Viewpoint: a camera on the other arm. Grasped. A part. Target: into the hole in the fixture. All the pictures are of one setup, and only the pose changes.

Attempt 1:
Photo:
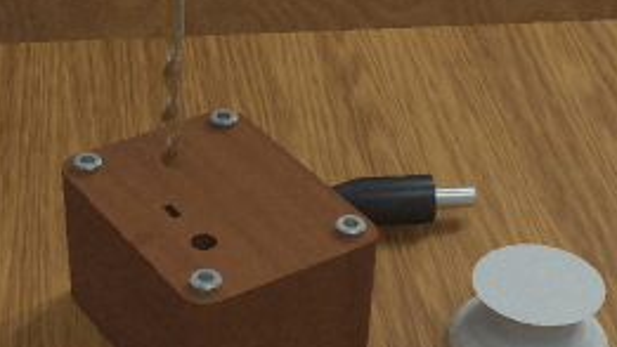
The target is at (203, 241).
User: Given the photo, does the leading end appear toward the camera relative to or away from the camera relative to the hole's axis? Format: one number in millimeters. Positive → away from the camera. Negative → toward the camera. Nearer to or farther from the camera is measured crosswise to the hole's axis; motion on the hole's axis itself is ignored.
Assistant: 9.1
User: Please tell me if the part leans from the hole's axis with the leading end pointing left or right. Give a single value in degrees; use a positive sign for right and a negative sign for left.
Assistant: -2
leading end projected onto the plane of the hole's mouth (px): (171, 215)

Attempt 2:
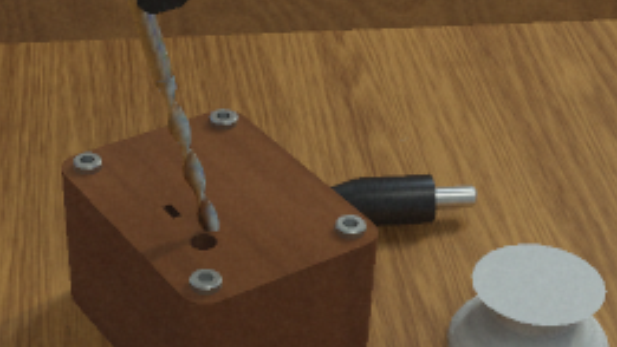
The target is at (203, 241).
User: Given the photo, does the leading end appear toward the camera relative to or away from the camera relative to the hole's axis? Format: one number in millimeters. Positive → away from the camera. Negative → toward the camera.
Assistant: 3.4
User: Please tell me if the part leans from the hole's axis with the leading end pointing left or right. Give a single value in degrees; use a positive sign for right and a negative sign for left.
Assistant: 15
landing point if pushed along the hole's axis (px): (210, 231)
